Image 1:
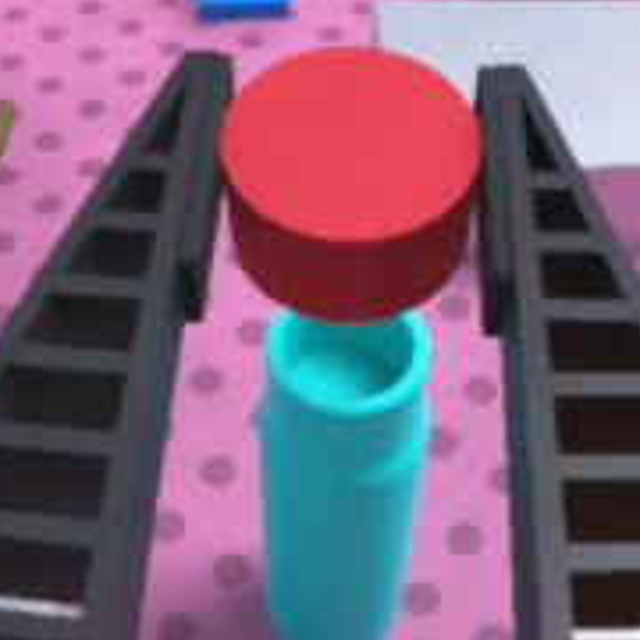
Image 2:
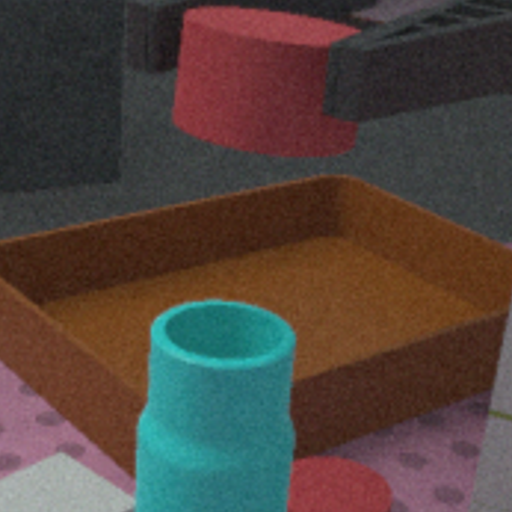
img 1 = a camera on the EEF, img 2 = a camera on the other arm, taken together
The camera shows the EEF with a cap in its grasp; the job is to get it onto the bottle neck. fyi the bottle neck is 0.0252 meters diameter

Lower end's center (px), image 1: (349, 225)
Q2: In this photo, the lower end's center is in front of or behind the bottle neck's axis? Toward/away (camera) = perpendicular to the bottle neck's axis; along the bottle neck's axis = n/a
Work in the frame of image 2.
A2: Behind
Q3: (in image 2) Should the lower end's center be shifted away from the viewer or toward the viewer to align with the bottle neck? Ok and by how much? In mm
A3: 5.7 mm toward
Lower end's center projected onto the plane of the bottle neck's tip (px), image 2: (247, 318)
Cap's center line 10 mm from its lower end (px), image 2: (272, 69)
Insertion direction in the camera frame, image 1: [-0.03, 0.76, 0.65]
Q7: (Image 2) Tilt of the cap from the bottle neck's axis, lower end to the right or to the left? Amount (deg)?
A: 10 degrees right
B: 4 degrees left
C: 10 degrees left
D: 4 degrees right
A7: B
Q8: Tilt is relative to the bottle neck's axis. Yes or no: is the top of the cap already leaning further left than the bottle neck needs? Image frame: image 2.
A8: no
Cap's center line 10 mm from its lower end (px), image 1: (350, 174)
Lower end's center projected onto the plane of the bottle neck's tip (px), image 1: (341, 381)
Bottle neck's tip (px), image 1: (347, 344)
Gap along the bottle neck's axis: 34.2 mm
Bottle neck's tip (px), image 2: (223, 331)
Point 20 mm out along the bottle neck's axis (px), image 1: (352, 258)
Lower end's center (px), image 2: (263, 131)
